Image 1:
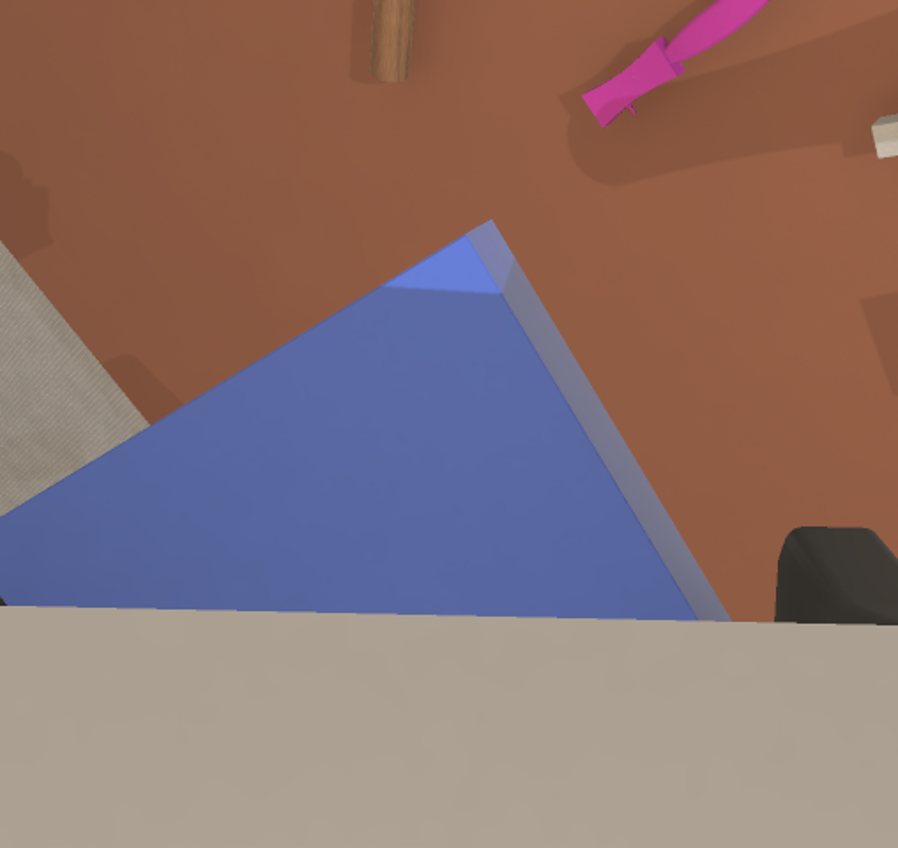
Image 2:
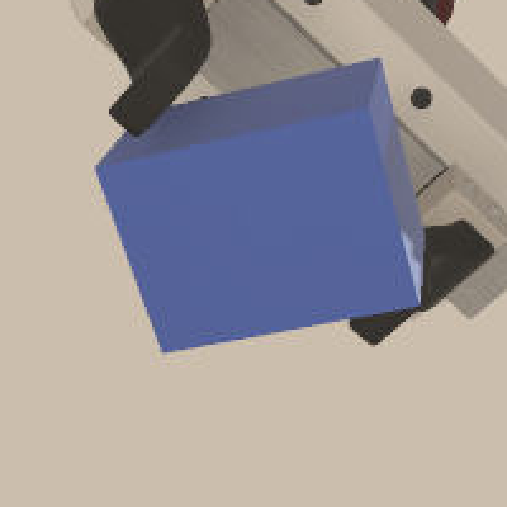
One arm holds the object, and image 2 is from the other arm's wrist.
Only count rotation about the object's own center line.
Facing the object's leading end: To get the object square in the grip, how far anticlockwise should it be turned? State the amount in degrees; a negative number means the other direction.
31.8
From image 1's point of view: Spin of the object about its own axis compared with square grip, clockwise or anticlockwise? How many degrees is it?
31.8° anticlockwise
